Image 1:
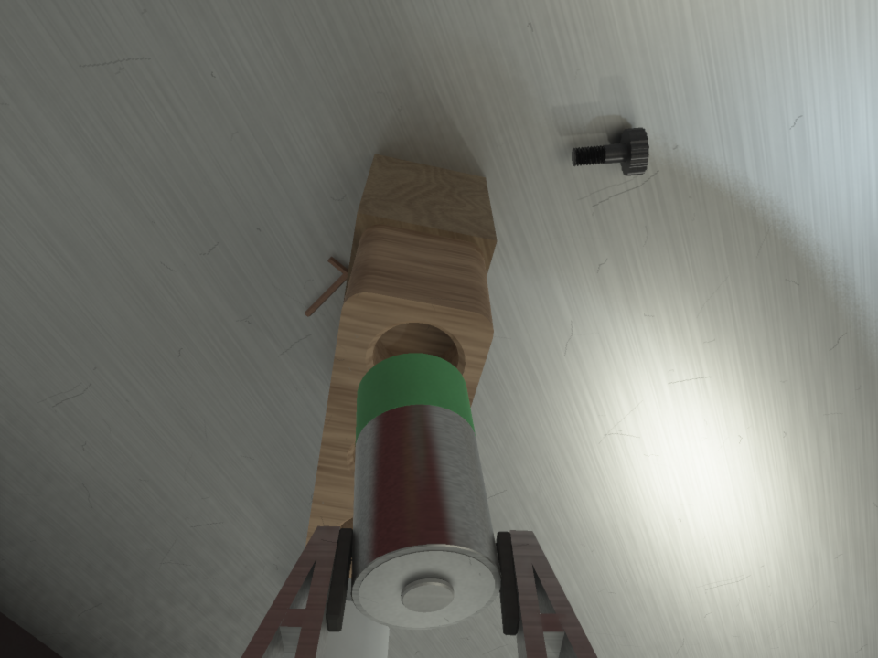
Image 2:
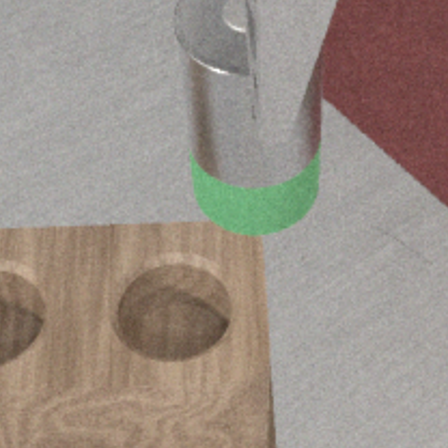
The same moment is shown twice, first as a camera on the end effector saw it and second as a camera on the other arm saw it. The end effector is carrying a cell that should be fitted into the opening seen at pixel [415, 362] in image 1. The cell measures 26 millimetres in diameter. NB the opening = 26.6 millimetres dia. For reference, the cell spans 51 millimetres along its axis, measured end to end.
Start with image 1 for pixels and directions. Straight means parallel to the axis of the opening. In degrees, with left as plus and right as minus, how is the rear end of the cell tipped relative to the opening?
-5°

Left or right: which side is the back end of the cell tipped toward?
Right

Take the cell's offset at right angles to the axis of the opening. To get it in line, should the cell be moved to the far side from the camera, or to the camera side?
To the far side from the camera, 19.0 mm.

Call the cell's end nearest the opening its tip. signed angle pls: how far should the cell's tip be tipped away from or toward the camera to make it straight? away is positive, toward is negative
+3°
